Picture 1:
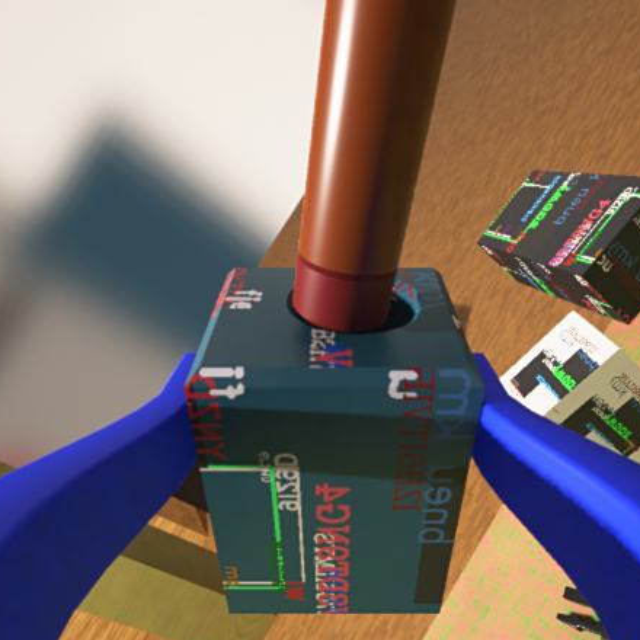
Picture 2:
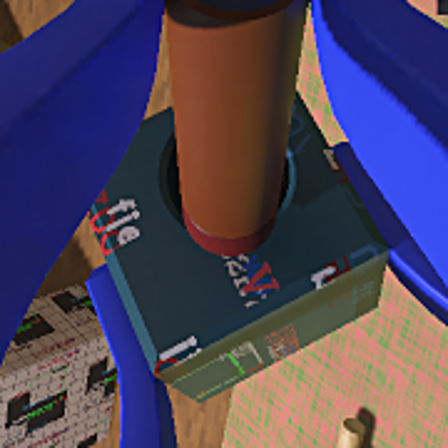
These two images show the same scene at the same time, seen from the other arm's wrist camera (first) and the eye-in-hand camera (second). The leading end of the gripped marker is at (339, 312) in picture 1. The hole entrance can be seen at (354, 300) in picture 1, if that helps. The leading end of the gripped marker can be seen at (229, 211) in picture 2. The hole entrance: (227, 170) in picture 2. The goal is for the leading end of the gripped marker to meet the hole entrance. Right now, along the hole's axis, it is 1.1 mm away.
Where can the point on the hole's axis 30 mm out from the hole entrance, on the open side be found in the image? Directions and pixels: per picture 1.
(359, 106)
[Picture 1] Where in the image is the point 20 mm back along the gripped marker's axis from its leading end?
(360, 185)
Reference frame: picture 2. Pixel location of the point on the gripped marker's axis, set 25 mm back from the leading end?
(231, 149)
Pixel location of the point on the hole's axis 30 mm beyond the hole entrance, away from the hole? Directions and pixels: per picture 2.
(204, 107)
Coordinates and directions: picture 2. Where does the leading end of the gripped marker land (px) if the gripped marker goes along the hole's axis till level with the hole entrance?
(230, 213)
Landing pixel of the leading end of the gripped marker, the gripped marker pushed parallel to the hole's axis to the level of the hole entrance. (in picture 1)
(339, 318)
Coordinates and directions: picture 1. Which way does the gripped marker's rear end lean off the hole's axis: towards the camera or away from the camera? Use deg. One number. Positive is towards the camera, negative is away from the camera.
-2
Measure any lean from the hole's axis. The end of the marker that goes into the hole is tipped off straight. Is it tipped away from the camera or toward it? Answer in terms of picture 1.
toward
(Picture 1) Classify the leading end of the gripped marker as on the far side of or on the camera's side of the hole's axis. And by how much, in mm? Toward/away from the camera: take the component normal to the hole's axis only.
7 mm to the camera's side
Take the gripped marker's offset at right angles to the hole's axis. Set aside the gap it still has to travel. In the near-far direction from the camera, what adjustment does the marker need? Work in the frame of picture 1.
Move it farther from the camera.
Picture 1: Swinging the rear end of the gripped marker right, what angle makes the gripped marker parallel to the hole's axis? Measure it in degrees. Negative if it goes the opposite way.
-8
